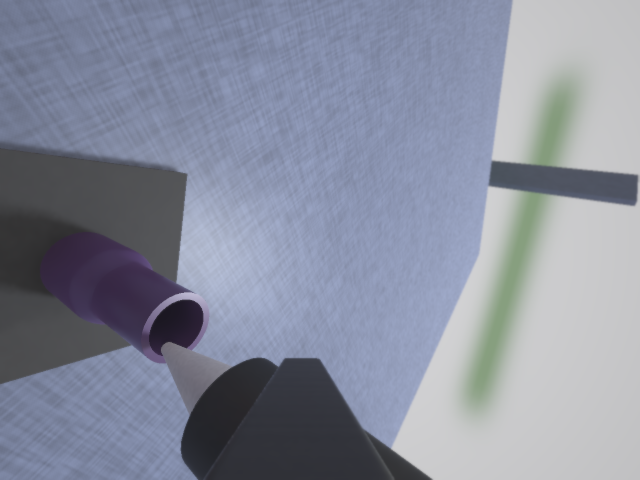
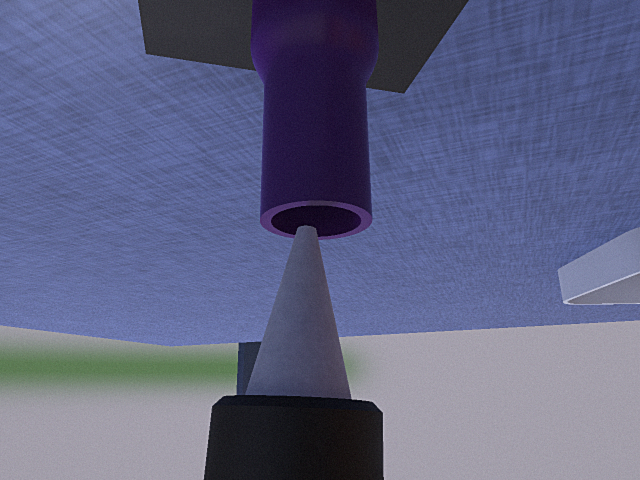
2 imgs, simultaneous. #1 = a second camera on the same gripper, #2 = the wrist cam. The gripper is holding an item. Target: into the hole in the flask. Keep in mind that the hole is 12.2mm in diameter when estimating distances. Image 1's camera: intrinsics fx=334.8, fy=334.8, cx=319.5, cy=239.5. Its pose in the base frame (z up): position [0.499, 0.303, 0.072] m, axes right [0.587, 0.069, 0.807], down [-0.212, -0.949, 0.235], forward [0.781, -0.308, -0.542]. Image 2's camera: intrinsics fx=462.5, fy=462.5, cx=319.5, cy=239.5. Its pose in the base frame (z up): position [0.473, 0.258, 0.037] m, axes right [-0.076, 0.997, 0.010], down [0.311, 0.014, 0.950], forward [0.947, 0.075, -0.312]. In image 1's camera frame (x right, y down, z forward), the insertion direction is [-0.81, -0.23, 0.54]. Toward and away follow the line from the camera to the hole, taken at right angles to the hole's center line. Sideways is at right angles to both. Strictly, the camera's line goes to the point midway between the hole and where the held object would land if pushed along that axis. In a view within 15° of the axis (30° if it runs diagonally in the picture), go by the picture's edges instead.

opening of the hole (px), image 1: [178, 327]
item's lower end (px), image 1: [166, 347]
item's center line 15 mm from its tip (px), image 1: [212, 390]
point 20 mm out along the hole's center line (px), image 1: [245, 371]
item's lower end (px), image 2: [306, 229]
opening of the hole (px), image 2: [316, 222]
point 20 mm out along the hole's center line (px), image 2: [317, 377]
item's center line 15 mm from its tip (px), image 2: [300, 351]
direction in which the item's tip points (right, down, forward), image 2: [0.04, -0.93, 0.37]
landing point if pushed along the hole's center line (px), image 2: [306, 211]
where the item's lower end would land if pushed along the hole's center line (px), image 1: [160, 342]
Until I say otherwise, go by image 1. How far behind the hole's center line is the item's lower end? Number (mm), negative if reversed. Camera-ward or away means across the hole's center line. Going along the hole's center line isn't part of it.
-1.2
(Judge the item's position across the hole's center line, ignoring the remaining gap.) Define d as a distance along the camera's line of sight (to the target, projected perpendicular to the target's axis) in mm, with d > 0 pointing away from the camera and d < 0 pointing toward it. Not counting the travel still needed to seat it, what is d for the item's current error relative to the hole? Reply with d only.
-1.2
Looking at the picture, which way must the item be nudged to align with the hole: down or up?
Up
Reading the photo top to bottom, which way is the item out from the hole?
Toward the bottom
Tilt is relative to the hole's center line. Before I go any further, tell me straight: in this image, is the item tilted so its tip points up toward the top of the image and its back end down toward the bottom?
Yes
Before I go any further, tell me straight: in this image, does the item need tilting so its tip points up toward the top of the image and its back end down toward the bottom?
No
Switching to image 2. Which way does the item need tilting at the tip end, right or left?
Left
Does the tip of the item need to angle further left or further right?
Further left
